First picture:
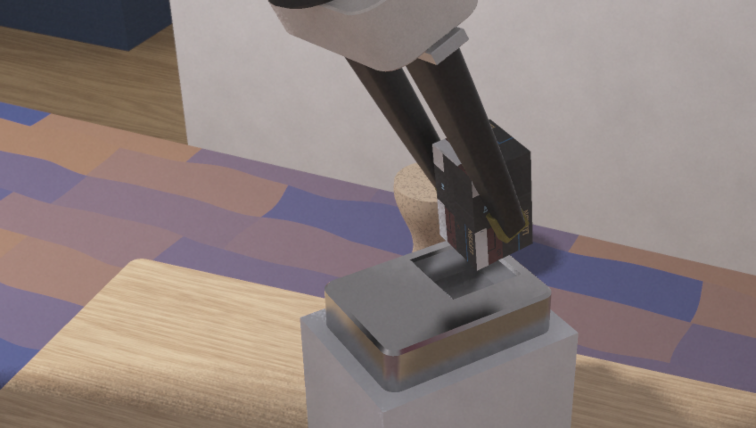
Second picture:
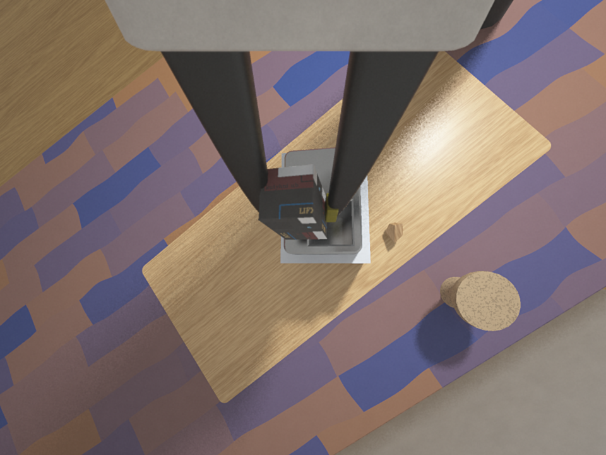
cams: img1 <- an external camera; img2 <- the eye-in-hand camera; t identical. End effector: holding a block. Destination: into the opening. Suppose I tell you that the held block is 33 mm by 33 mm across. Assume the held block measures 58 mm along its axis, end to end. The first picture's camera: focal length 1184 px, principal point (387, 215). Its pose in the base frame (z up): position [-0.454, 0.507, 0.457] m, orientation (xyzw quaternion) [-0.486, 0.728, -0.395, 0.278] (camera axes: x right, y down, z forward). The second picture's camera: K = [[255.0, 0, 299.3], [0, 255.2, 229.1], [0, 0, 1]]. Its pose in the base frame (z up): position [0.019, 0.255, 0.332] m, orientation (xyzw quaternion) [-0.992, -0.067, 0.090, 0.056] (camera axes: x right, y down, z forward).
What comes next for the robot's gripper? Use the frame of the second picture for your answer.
Tilt the block's top 4.2° right and 7.3° toward the bottom of the picture, pivoting on its lower end. Shift the block 17.4 mm right. Then push it straight in.
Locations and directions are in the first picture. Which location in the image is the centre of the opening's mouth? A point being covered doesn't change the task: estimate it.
(464, 266)
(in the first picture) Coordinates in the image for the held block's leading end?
(486, 240)
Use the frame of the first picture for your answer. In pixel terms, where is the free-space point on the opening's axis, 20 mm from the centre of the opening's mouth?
(465, 234)
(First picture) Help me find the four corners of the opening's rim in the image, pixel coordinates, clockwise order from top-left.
(413, 260), (475, 238), (517, 273), (453, 297)
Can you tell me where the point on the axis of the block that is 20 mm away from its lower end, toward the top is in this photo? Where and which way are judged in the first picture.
(484, 209)
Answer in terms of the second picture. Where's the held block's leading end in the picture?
(306, 219)
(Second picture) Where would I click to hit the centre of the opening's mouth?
(330, 222)
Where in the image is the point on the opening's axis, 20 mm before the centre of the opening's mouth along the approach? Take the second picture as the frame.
(328, 219)
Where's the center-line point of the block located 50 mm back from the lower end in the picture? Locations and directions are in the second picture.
(289, 196)
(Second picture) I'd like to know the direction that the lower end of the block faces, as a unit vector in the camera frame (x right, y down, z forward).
[0.24, 0.25, 0.94]
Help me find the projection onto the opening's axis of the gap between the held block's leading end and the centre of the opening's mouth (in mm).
26.0 mm
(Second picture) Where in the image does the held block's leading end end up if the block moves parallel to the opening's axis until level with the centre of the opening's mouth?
(310, 224)
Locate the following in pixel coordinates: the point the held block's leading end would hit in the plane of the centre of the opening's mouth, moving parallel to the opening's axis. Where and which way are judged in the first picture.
(485, 282)
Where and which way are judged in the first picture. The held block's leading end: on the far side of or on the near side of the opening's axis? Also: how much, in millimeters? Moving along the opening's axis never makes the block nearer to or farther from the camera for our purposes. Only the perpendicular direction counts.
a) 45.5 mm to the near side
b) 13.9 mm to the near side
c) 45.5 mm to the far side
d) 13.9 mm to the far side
b
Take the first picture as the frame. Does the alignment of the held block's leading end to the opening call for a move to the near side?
no
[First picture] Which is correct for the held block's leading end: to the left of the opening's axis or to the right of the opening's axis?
right
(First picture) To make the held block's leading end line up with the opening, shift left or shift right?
left
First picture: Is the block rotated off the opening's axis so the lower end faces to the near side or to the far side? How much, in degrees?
far side, 7.6°
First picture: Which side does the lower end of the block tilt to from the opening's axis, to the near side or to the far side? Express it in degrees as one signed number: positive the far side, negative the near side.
7.6
